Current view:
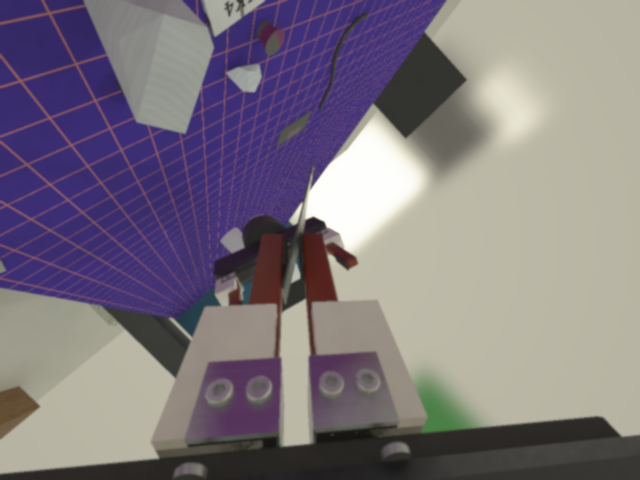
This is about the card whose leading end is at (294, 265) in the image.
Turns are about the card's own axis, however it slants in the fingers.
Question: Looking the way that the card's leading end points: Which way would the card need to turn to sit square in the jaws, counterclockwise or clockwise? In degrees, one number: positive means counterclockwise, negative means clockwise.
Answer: 14
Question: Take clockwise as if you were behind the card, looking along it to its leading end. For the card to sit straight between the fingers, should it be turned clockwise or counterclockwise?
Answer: Counterclockwise
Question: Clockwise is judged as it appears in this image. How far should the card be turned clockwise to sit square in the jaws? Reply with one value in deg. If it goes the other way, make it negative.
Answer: -14
